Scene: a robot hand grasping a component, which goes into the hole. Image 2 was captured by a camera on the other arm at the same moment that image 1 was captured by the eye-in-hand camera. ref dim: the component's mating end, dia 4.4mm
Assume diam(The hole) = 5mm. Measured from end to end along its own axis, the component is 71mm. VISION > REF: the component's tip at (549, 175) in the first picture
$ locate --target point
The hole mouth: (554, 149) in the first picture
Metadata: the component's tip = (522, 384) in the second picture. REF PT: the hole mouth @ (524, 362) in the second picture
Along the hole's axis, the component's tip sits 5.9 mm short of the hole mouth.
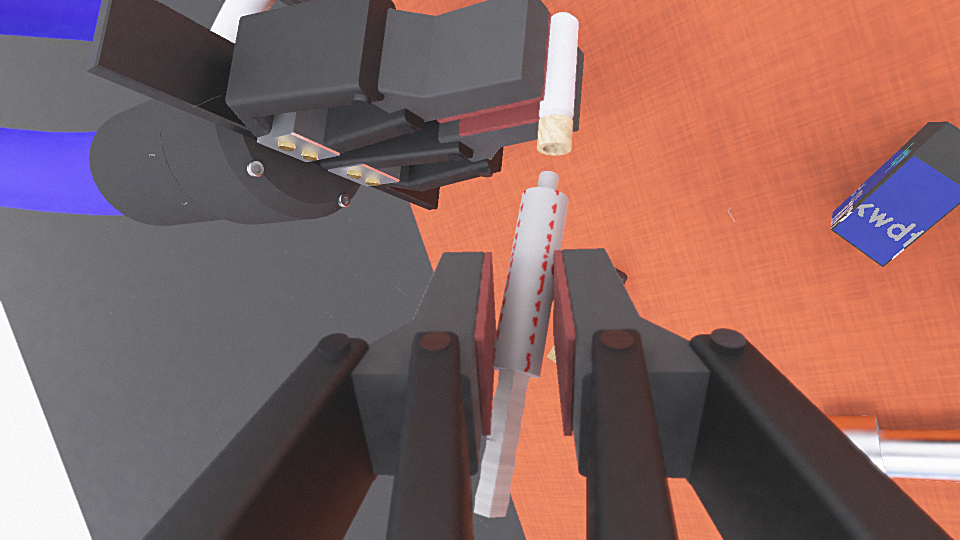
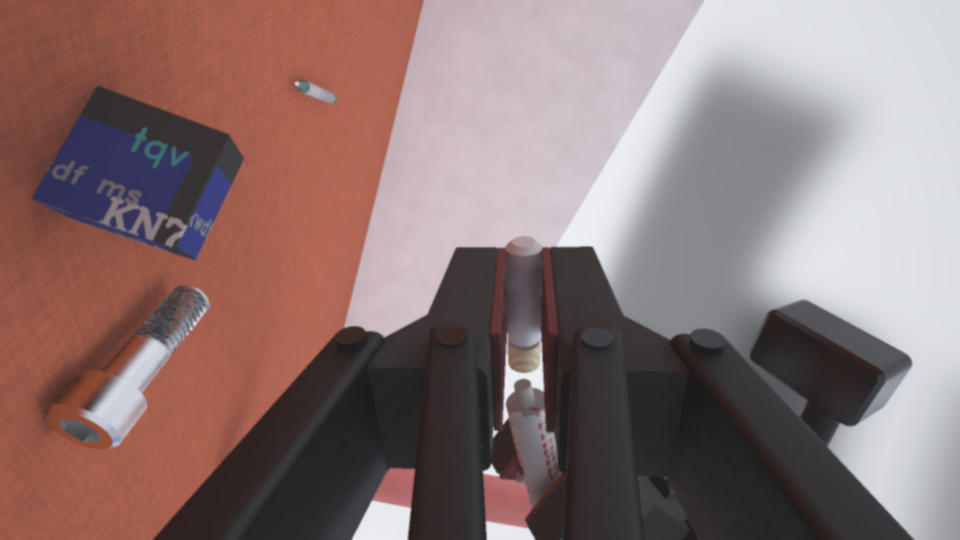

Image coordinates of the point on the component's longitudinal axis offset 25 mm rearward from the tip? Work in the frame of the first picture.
(530, 281)
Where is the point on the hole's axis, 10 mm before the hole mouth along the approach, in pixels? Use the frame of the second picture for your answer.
(524, 394)
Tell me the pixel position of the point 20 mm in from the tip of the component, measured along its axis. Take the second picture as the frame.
(535, 443)
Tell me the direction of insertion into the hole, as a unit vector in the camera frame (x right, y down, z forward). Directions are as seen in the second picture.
[-0.04, -0.87, -0.50]
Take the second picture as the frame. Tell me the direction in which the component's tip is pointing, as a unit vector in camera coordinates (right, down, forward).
[-0.21, -0.86, -0.46]
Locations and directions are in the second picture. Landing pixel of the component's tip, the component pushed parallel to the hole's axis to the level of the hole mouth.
(522, 365)
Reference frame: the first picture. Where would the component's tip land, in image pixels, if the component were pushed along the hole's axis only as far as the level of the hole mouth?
(550, 150)
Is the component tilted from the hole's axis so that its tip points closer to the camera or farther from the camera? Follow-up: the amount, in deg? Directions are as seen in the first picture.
7.8° farther
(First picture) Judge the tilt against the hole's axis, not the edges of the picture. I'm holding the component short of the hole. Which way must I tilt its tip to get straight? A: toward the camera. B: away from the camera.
A
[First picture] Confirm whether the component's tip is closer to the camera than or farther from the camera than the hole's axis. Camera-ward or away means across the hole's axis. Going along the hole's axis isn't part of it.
Farther
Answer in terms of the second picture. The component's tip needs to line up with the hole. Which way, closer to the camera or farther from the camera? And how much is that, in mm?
1.0 mm farther
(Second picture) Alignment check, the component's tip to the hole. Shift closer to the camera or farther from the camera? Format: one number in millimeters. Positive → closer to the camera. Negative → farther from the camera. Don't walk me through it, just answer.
-1.0
